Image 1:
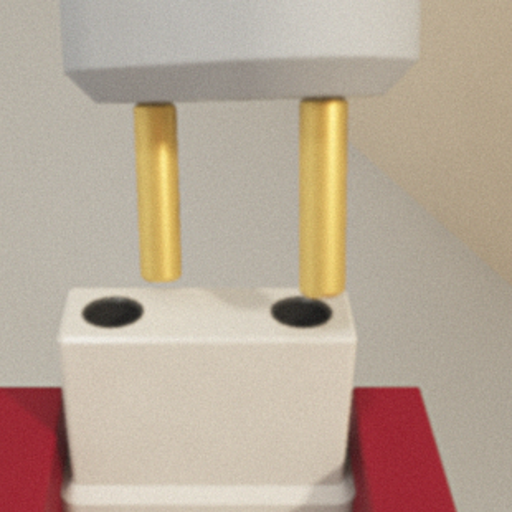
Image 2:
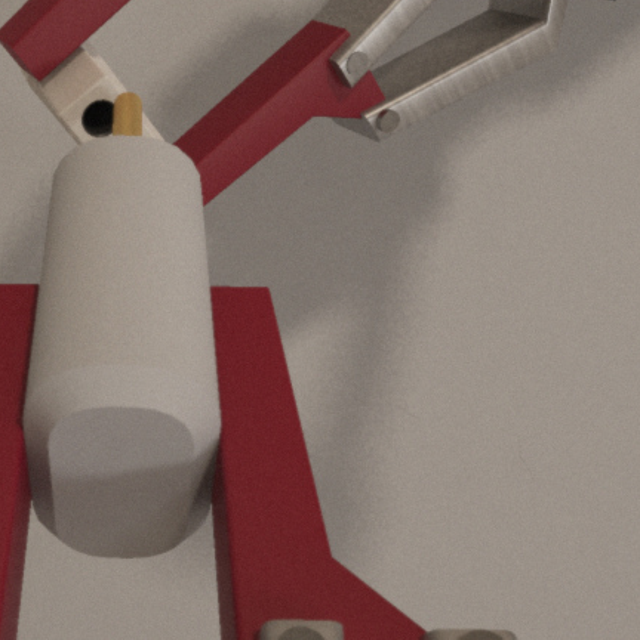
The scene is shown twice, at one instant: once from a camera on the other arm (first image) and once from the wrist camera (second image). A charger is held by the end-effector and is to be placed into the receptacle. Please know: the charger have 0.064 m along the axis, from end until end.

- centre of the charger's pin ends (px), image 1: [237, 287]
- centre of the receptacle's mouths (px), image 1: [207, 311]
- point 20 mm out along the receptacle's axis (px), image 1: [206, 118]
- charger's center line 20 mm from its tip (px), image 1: [234, 75]
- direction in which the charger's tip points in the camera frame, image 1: [0.02, 0.96, 0.27]
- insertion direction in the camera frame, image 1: [0.00, 0.80, 0.59]
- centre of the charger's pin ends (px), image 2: [127, 154]
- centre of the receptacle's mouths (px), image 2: [134, 160]
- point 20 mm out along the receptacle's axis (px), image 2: [171, 209]
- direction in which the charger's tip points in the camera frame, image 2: [0.02, -0.68, 0.73]
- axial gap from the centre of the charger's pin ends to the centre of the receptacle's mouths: 3 mm
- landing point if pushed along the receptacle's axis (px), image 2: [123, 147]
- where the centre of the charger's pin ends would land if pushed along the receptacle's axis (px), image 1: [236, 311]
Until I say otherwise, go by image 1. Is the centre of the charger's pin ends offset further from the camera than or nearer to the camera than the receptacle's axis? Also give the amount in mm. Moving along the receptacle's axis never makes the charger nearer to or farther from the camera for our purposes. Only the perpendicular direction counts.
0 mm
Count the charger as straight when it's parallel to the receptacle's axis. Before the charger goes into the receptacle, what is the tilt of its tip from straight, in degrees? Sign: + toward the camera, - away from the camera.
+20°
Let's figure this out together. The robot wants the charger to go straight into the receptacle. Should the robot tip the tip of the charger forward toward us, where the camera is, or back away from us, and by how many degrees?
Back away from us, 20 degrees.
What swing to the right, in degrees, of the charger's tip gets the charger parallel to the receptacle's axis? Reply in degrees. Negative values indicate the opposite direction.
-1
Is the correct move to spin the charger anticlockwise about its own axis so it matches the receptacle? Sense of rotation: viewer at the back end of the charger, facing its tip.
yes
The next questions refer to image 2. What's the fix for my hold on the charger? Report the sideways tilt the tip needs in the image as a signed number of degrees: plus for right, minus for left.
-16°
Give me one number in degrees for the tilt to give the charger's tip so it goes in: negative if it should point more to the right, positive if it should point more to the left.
+16°
